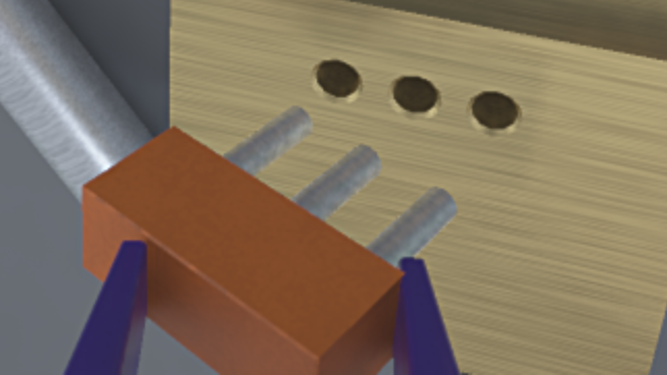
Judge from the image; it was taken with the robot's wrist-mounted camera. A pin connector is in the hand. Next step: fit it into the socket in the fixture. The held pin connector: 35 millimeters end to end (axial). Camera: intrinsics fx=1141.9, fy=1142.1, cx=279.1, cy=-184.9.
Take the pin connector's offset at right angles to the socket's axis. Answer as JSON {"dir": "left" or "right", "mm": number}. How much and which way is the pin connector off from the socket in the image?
{"dir": "left", "mm": 4}

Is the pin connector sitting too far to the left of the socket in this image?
Yes

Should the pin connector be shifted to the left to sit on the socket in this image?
No

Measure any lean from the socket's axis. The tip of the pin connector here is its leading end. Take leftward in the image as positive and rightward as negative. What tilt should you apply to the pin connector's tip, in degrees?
25°

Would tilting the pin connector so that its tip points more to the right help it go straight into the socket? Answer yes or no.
no

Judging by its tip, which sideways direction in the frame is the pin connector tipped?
Right

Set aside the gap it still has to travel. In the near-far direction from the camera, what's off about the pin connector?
It's too near the camera.

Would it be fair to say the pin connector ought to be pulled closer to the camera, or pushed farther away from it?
pushed
